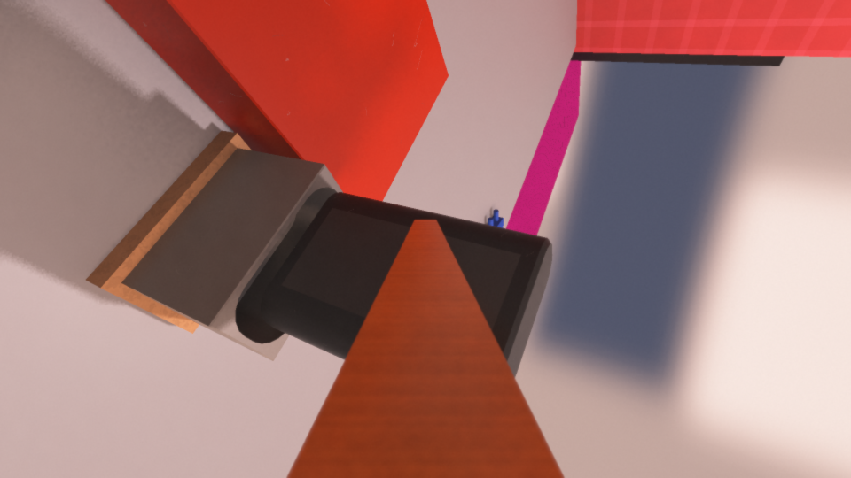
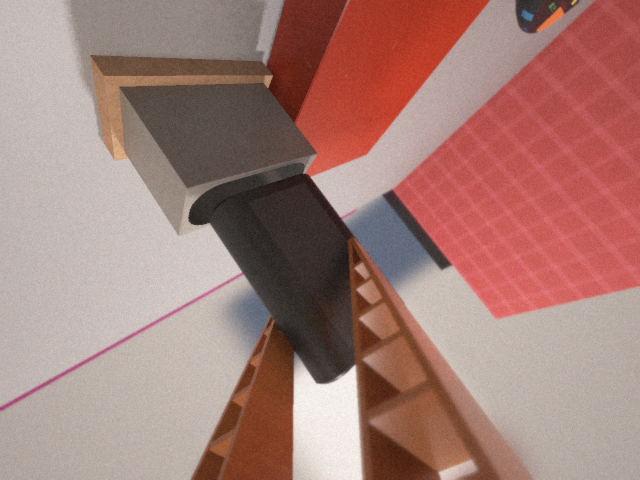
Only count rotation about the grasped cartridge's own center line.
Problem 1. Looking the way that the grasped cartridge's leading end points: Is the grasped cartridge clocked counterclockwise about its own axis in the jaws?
yes
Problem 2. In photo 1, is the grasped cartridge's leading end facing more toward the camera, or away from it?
away
